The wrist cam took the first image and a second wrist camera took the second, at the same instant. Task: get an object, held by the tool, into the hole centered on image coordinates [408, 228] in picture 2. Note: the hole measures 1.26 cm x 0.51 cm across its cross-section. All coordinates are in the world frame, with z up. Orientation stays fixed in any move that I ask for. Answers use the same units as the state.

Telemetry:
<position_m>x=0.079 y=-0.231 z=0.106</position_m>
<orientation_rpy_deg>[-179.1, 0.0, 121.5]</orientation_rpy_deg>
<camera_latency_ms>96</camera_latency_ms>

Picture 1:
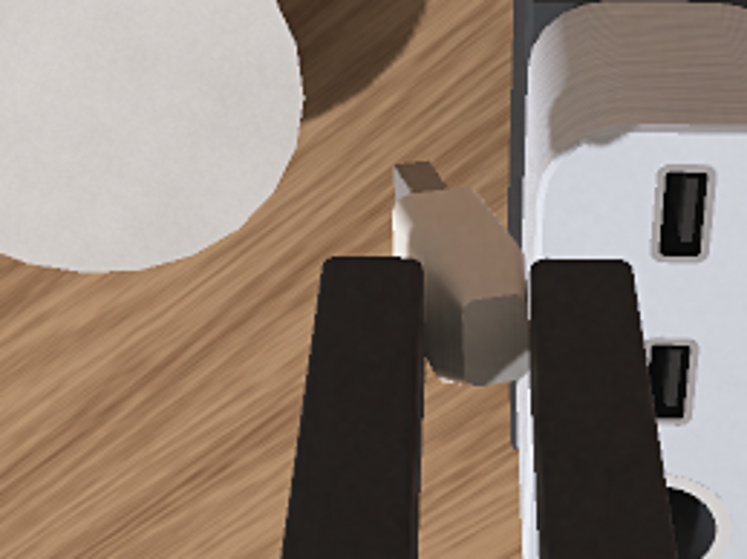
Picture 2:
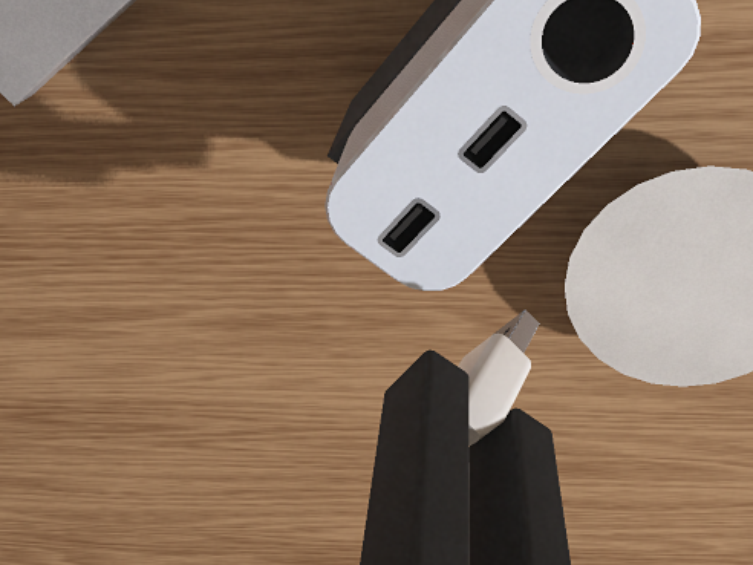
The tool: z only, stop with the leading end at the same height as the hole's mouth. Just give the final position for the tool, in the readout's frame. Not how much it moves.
x=0.079 y=-0.231 z=0.102

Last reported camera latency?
96 ms
